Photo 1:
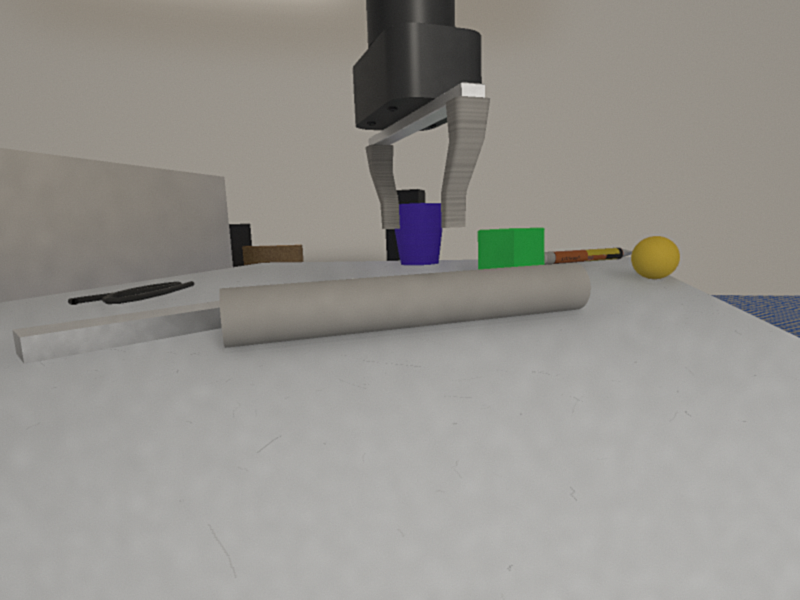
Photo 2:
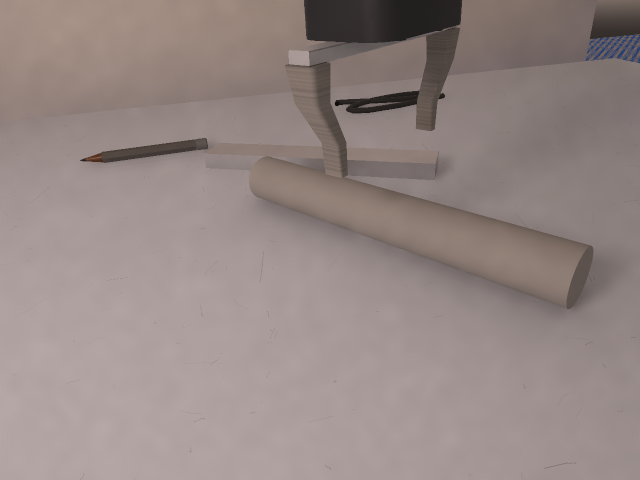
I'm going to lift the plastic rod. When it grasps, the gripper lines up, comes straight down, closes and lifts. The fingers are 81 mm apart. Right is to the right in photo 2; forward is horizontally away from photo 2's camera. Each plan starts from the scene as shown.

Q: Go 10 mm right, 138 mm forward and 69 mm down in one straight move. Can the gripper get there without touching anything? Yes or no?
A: No

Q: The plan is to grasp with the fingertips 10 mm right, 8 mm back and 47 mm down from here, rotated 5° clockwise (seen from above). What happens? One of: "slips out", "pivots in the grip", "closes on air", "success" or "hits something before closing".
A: success

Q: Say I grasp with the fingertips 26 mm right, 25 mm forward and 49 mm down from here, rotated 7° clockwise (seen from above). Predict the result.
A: A finger hits the plastic rod on the way in.

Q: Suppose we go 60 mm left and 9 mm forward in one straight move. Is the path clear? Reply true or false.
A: true

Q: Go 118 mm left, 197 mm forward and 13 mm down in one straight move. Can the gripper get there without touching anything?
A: Yes.

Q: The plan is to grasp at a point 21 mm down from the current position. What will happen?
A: The fingers miss it, and close on air.

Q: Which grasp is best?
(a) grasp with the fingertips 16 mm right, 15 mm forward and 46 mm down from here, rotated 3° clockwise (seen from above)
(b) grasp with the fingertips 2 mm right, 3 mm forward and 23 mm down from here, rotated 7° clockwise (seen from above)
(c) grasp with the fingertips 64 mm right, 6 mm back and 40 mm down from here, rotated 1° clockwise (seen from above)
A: (a)

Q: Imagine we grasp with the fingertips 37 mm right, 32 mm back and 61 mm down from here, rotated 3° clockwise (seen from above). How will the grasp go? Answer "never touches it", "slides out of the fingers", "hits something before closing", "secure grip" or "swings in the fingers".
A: hits something before closing
